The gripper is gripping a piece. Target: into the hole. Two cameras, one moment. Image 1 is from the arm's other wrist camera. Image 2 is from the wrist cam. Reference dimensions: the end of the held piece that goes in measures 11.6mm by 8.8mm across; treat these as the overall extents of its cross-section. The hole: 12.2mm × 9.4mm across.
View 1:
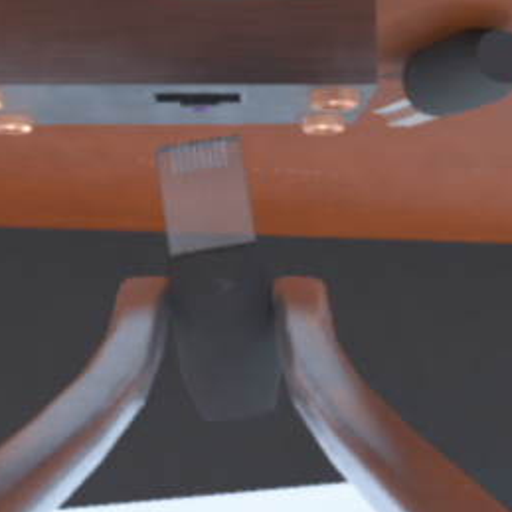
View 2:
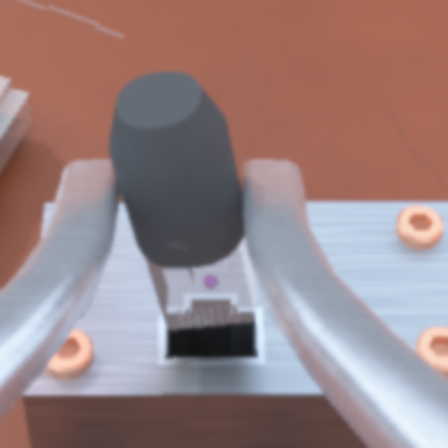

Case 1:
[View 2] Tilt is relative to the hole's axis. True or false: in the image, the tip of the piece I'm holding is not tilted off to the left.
True
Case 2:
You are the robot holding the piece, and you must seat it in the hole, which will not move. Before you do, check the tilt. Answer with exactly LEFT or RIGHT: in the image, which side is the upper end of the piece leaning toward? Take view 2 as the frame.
LEFT
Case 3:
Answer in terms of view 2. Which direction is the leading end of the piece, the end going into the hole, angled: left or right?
right
